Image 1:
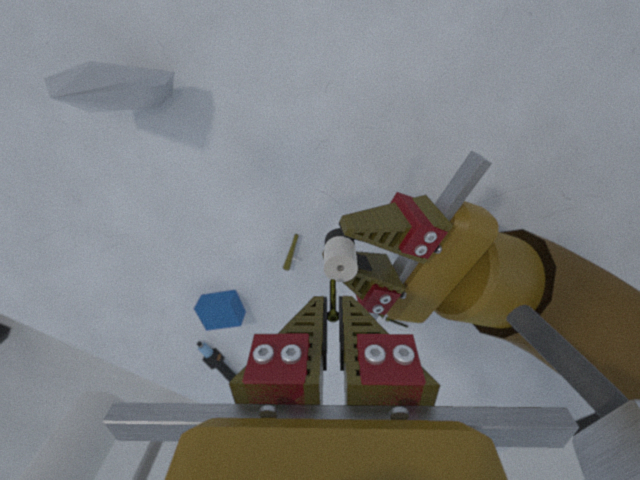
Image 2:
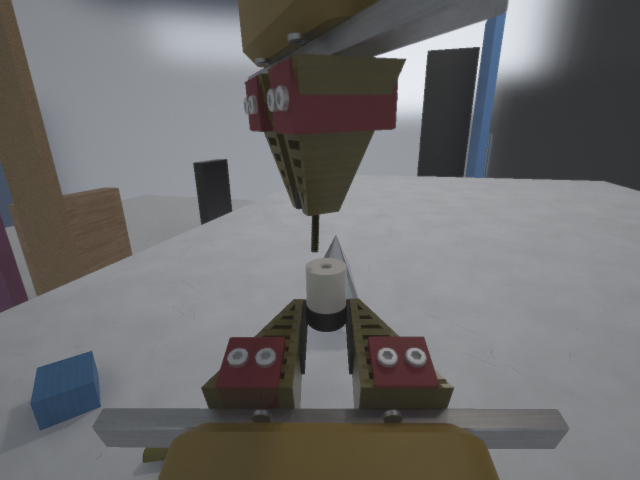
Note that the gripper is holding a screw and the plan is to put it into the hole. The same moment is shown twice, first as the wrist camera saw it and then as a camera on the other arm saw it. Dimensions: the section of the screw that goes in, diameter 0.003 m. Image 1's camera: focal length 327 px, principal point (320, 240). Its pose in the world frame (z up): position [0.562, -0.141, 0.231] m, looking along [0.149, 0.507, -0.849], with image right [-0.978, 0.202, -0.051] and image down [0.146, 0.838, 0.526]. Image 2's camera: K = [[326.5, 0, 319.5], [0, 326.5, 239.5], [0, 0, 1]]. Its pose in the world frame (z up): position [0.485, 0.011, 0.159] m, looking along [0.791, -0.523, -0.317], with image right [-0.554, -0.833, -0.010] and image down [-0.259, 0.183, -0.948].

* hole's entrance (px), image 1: (340, 269)
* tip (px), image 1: (332, 281)
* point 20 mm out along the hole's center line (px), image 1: (341, 299)
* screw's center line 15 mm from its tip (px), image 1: (332, 303)
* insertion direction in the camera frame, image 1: [0.03, -0.54, 0.84]
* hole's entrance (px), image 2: (325, 266)
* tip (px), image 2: (314, 251)
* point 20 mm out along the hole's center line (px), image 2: (325, 214)
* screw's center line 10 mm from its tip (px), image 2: (315, 225)
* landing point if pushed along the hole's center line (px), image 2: (315, 263)
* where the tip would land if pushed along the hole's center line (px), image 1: (332, 274)
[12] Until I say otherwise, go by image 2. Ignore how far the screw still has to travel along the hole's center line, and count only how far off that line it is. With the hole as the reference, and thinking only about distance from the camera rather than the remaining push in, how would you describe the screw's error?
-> Further from the camera than the target
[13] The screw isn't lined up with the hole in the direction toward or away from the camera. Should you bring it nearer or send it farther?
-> Nearer
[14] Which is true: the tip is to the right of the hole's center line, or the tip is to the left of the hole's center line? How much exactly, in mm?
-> 4 mm left
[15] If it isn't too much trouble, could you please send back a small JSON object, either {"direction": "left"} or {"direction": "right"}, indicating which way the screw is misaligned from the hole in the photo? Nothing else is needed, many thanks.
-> {"direction": "left"}
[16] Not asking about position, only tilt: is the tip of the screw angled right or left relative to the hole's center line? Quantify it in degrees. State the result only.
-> 2.6° left
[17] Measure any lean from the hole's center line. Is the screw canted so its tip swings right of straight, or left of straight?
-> Left
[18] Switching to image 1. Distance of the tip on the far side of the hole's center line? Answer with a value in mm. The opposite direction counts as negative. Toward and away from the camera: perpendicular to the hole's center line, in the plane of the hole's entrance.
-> +3
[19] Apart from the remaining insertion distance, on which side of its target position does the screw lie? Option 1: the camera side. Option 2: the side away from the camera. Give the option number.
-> 2
